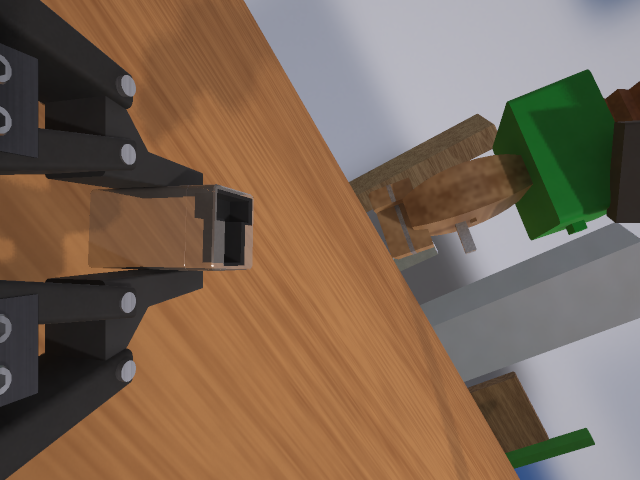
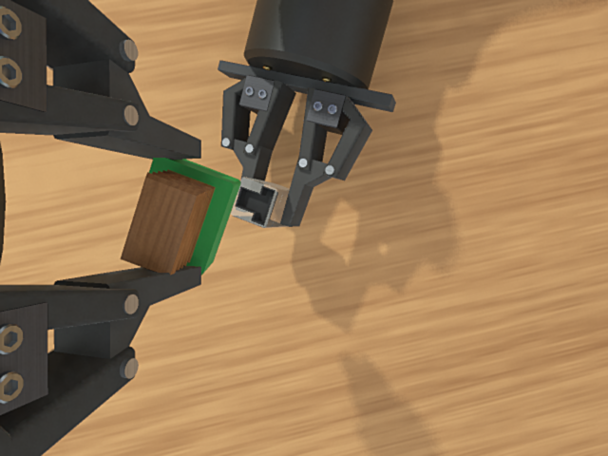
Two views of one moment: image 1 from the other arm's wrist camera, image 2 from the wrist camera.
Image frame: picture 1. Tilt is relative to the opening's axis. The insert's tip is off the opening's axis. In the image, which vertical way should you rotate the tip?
Up
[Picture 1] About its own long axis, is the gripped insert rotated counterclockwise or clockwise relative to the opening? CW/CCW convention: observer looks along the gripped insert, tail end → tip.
clockwise
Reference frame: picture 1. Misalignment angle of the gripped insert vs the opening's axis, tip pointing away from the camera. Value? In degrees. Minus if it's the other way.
-5
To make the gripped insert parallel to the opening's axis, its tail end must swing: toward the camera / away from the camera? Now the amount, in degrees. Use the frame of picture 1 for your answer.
toward, 5 deg
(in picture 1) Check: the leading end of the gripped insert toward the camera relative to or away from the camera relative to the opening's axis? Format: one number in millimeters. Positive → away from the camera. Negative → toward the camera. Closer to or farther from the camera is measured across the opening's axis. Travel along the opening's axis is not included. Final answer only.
0.4
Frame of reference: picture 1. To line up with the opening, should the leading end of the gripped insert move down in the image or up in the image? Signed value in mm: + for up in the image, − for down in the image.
0.0
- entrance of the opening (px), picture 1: (235, 229)
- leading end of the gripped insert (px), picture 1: (383, 229)
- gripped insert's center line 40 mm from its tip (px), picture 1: (554, 167)
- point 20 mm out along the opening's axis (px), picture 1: (305, 229)
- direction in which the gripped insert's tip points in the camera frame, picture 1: [-0.91, 0.34, 0.22]
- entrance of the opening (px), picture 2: (253, 202)
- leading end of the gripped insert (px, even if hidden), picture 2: (212, 199)
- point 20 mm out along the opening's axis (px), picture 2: (235, 200)
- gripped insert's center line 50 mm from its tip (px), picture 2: (176, 218)
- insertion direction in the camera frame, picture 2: [0.32, -0.01, 0.95]
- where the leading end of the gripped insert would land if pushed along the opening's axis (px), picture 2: (253, 203)
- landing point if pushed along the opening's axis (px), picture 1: (236, 229)
